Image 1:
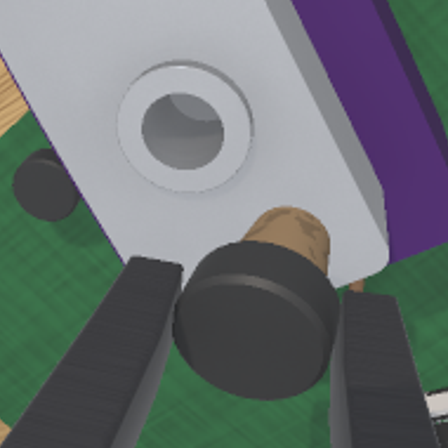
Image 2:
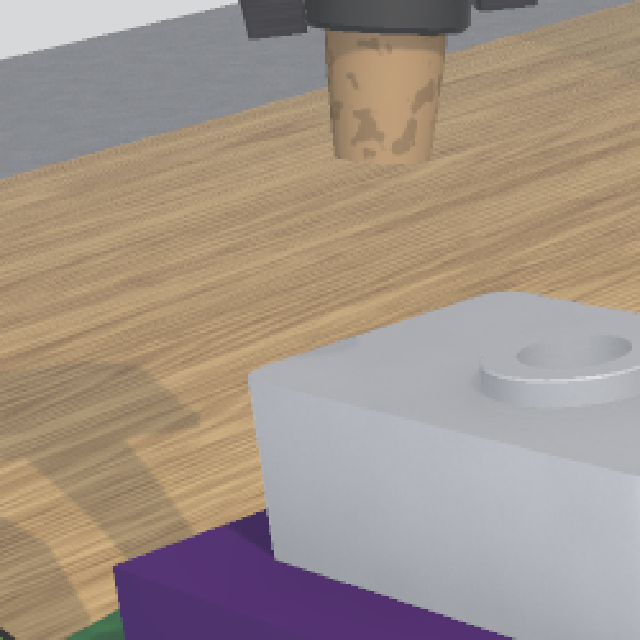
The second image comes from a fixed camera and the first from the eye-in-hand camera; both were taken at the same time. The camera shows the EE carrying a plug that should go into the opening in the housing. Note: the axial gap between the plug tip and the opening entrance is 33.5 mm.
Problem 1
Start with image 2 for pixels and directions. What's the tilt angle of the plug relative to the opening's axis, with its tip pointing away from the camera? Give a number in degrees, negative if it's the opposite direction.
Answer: -5

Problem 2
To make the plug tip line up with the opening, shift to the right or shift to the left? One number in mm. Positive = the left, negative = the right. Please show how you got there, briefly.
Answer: Tip at [382, 157], opening at [574, 351]
Gap along the axis ≈ 33.5 mm
Pushed straight in, it lands at [407, 368]
Its miss has a component of 167.8 px to the left
Scale that way ≈ 6.29 px/mm
Offset = 167.8 / 6.29 = 26.7 mm
So: -26.7

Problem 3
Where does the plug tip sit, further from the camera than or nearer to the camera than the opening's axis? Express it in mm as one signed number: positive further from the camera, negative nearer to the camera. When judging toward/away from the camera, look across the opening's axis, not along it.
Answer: 0.0

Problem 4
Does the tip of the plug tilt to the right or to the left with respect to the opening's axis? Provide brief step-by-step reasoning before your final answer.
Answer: Tip at [382, 157]
20 mm back along its center line: [386, 23]
If it were straight, that would be at [366, 24]
The difference has a component of 19.3 px to the right
At about 6.65 px/mm, that's 19.3 / 6.65 = 2.9 mm
Its back end leans asin(2.9 / 20) = 8° that way, so its tip points to the left
So: Left
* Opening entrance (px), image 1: [182, 132]
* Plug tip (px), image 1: [290, 240]
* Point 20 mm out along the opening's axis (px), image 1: [164, 171]
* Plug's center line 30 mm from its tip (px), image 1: [248, 343]
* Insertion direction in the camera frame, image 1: [0.07, -0.26, 0.96]
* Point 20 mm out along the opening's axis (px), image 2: [563, 227]
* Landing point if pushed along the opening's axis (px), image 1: [299, 163]
